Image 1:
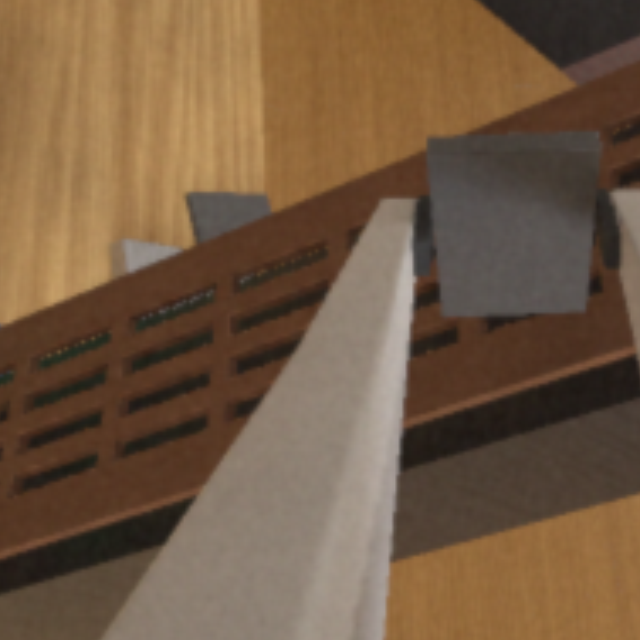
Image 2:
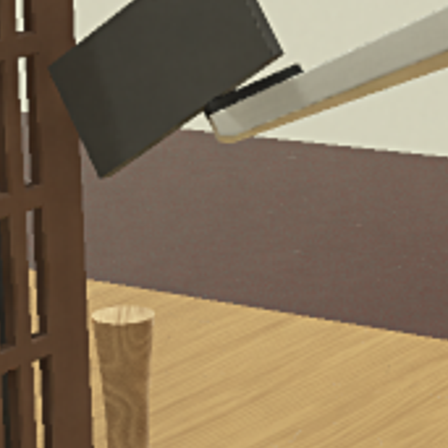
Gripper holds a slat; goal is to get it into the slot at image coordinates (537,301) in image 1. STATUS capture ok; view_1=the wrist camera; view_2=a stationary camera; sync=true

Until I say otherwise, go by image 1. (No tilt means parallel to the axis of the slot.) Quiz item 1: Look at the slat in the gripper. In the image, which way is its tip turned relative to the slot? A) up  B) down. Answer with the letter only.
B
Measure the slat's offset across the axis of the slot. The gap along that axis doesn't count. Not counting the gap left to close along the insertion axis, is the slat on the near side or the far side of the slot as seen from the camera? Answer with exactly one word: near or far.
near
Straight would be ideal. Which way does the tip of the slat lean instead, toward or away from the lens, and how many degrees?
Away from the lens, 24°
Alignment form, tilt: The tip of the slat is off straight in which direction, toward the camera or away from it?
The tip is off straight by 24° away from the camera.
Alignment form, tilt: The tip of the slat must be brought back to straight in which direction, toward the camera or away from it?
The tip must be brought back 24° toward the camera.
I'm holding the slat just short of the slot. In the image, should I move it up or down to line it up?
up
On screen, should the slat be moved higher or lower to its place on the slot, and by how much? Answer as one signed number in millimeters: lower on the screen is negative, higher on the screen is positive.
+3 mm
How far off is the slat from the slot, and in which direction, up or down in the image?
3 mm down
